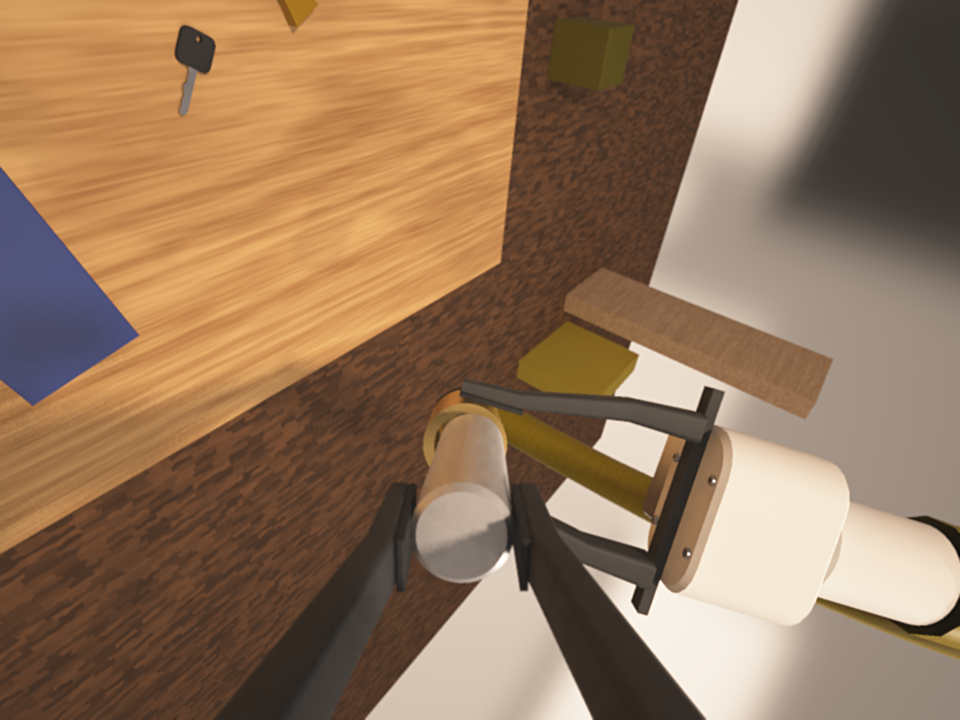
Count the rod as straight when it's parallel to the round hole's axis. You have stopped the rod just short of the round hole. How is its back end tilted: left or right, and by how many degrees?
Left, 2°
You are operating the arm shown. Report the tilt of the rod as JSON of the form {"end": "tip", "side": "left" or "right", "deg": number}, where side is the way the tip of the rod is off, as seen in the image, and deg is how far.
{"end": "tip", "side": "right", "deg": 2}
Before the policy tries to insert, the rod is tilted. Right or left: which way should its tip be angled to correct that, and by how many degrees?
Left, 2 degrees
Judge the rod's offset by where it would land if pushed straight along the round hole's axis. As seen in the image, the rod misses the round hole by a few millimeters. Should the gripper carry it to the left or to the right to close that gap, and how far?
To the left, 3 mm
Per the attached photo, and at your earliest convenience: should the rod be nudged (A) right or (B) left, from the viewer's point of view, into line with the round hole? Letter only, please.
B
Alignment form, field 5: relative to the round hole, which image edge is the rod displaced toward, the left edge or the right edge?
Right edge
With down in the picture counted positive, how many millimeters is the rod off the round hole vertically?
-2 mm
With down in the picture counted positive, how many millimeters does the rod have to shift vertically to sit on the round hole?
2 mm
